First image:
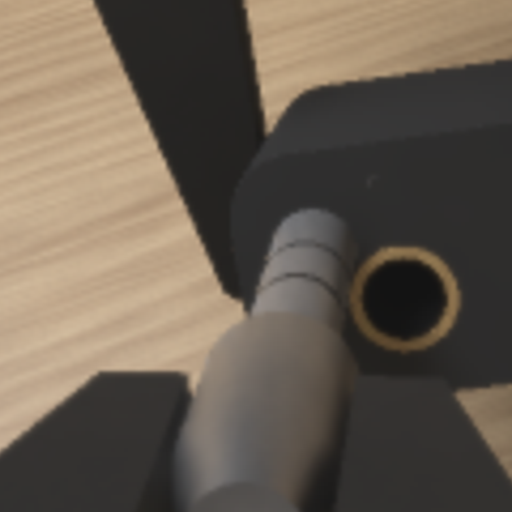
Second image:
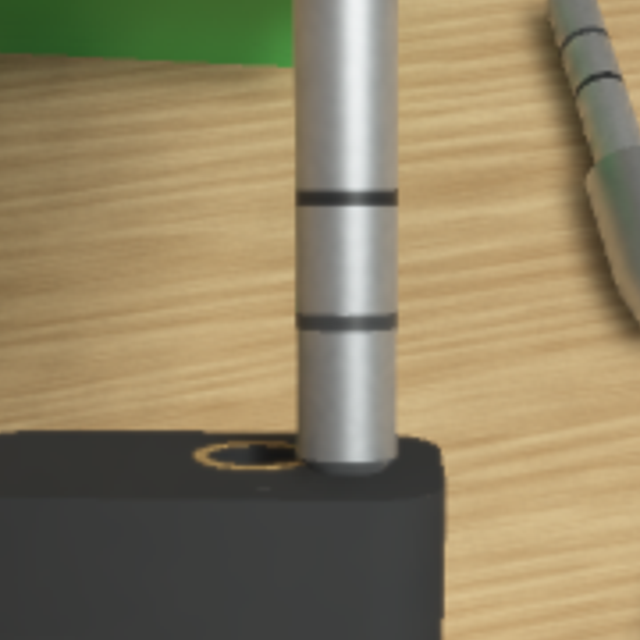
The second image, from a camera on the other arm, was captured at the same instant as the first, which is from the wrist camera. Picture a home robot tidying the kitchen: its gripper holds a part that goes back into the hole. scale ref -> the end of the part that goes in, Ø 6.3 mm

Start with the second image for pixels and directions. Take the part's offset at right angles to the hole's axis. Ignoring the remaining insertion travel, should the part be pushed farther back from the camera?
Yes.
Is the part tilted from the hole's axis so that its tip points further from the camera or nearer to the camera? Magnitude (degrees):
3.9° nearer
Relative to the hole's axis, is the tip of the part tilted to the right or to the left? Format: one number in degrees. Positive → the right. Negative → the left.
+0.5
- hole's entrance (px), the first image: (404, 298)
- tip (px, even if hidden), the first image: (315, 246)
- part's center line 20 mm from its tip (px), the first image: (294, 333)
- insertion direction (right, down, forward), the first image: [0.03, -0.22, 0.98]
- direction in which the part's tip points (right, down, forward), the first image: [0.01, -0.28, 0.96]
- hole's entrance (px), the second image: (256, 455)
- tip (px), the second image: (347, 469)
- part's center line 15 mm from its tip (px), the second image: (346, 230)
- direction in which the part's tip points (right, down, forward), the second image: [0.00, 0.98, 0.21]
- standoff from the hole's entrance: 0.3 mm
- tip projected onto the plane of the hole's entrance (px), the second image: (347, 473)
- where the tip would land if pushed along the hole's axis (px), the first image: (315, 245)
